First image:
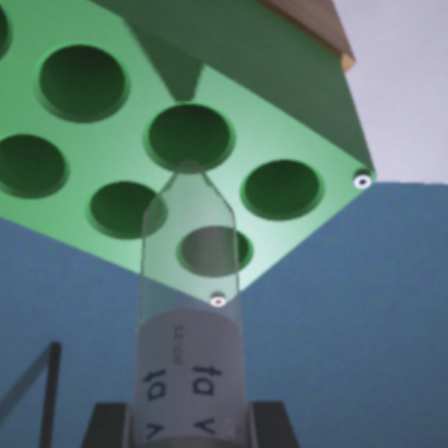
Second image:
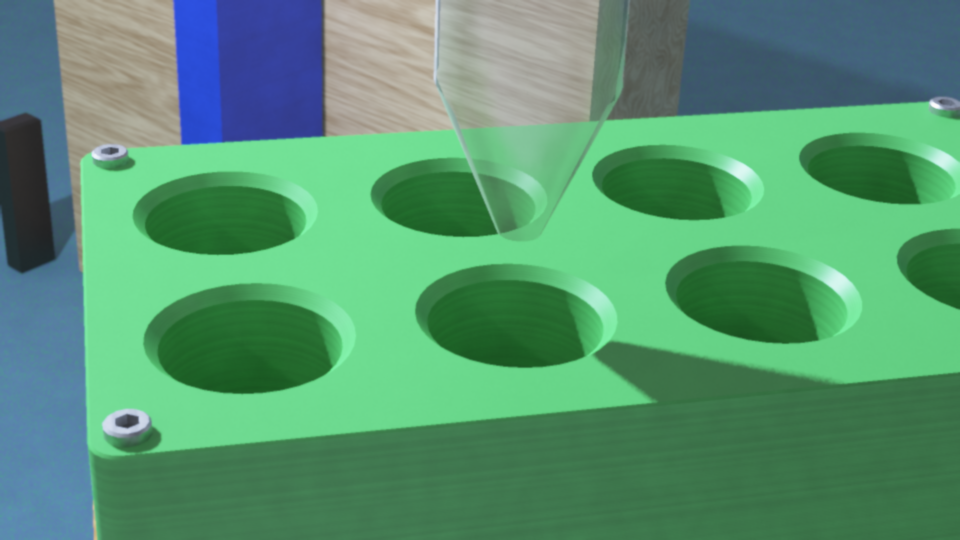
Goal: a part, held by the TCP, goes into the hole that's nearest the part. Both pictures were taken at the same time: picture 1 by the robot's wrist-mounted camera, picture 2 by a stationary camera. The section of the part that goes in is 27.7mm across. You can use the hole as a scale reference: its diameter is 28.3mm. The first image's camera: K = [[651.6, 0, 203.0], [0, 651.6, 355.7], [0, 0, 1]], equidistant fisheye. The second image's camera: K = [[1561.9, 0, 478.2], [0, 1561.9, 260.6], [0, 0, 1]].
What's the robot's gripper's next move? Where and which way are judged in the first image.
It's lined up and straight, so guide it straight in.
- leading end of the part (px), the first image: (189, 167)
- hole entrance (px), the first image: (189, 139)
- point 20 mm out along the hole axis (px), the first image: (189, 177)
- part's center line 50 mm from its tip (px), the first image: (189, 287)
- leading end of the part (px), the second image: (519, 231)
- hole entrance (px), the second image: (516, 312)
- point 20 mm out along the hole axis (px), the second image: (522, 200)
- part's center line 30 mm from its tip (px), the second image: (529, 48)
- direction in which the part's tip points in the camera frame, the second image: [-0.04, 0.88, 0.48]
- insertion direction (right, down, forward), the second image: [-0.04, 0.87, 0.48]
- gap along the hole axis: 15 mm
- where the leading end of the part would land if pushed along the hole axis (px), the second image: (514, 312)
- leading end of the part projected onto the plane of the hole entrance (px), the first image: (189, 140)
